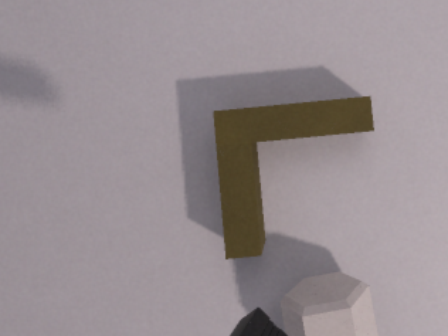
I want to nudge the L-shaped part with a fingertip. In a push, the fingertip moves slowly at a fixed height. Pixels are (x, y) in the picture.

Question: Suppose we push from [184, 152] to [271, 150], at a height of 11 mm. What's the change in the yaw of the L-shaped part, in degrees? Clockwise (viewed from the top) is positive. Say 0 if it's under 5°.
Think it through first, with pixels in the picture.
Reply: In the picture, it goes mostly right.
The center of mass is at [272, 151].
The push's line passes through the center of mass.
Pushing right, through the center of mass, slides it with almost no turn.
Answer: 0
